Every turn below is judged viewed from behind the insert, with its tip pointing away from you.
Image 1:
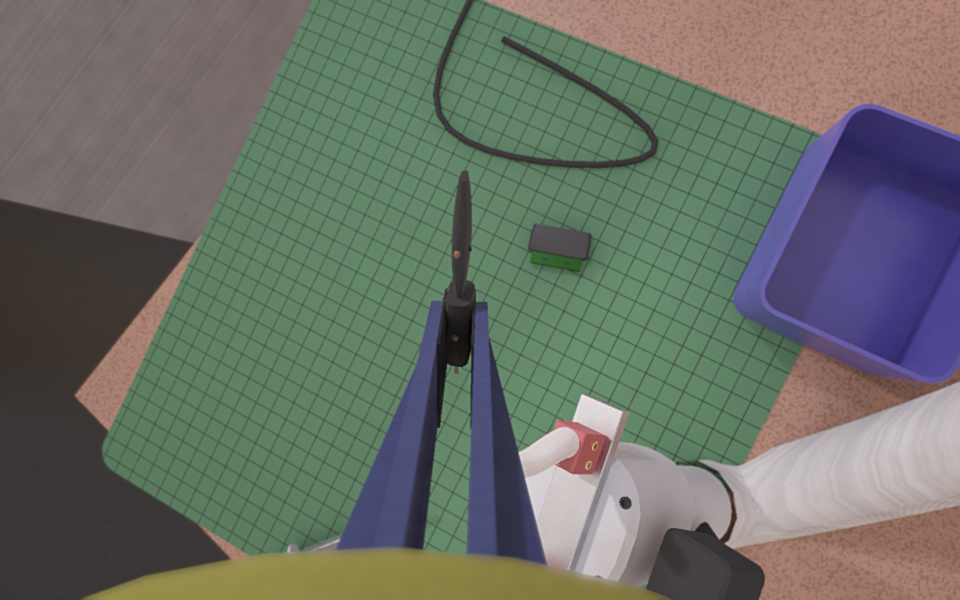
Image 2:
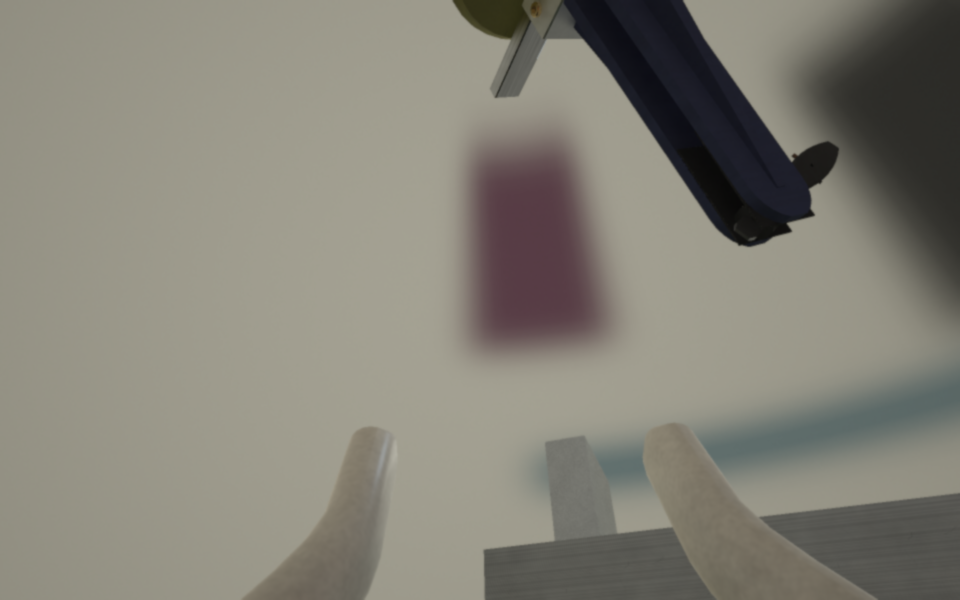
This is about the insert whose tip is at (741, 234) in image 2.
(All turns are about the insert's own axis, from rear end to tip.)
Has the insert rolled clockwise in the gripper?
yes
